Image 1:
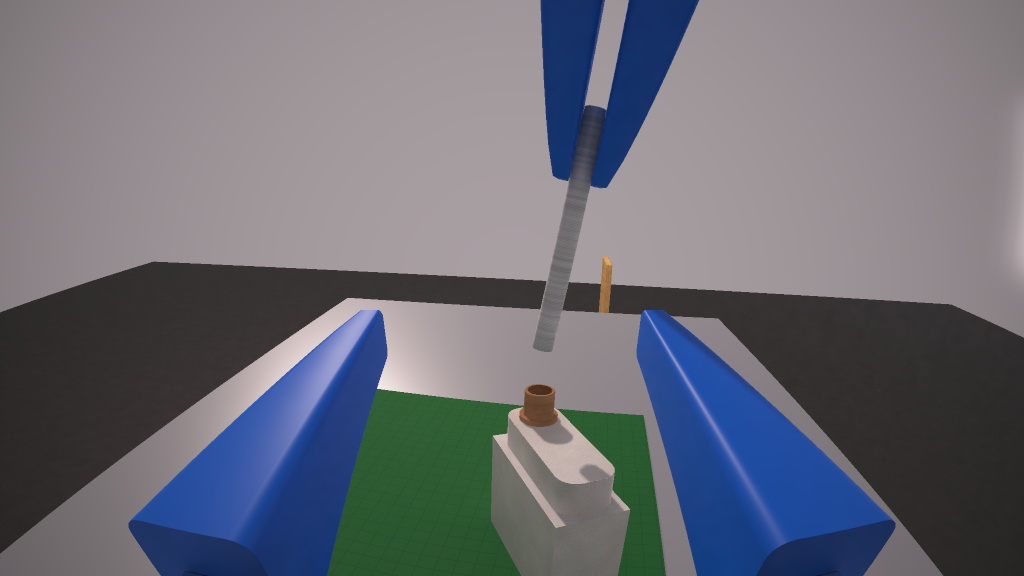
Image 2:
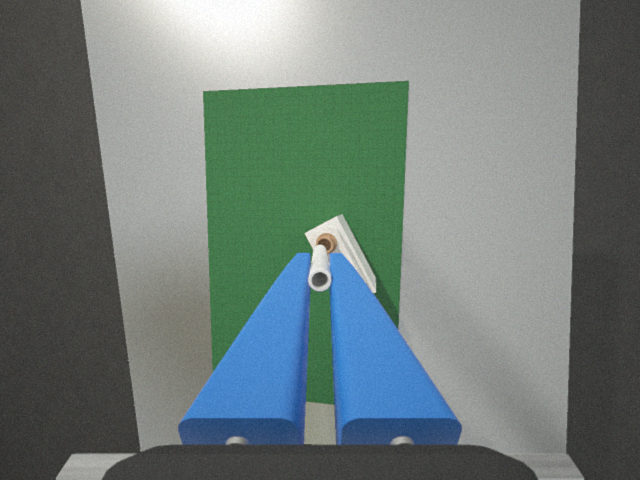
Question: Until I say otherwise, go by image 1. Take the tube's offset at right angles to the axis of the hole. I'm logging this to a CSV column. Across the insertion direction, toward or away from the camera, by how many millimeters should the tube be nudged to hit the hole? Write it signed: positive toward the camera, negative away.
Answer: -1
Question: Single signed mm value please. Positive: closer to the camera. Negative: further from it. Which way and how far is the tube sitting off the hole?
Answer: 1
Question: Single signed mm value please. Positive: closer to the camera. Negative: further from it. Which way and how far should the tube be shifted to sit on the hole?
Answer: -1
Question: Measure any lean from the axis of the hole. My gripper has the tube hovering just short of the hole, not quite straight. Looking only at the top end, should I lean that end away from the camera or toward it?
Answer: Toward the camera.
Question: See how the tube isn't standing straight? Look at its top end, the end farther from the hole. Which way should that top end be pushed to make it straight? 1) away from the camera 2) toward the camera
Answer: 2
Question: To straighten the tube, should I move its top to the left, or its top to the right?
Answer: Top to the left
